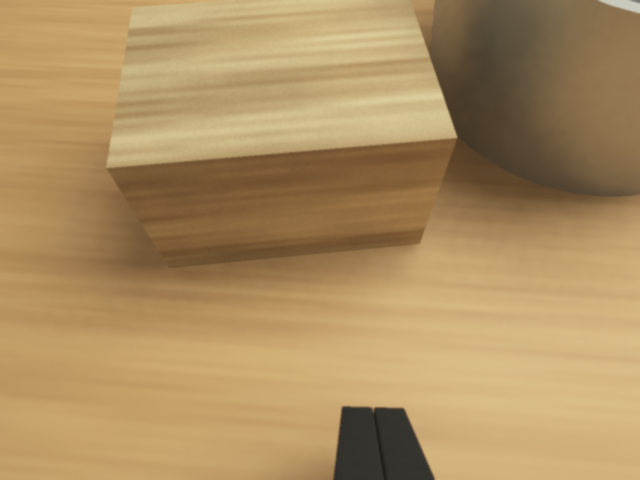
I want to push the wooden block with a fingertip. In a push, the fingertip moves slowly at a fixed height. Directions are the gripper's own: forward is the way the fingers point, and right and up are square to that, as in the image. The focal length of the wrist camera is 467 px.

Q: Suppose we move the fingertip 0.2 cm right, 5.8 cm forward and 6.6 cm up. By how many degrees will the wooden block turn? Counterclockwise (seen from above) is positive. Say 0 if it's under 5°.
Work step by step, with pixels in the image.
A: The push goes from (371, 440) to (369, 136).
In the image, it goes mostly up.
The center of mass is at (284, 132). Projected to the push's height, it's at (286, 150).
The push's line passes right of the center of mass.
Pushing up, right of the center of mass, turns it counterclockwise.
Answer: 37

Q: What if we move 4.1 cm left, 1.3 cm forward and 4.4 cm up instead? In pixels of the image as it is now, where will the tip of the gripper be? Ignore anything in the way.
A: (195, 224)

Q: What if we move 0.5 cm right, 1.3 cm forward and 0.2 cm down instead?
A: (388, 417)
